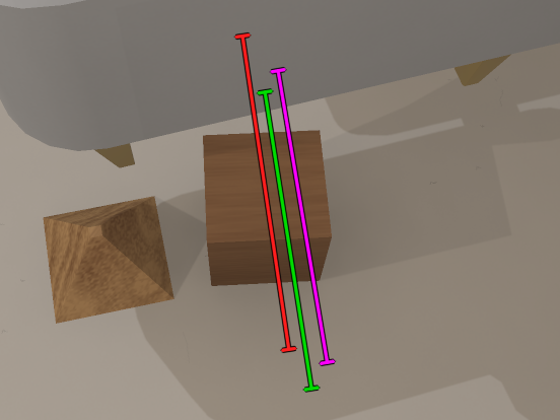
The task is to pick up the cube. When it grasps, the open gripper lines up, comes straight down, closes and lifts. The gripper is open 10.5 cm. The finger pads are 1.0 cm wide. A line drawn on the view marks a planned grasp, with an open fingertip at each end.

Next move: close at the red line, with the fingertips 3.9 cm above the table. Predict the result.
The fingers miss it, and close on air.
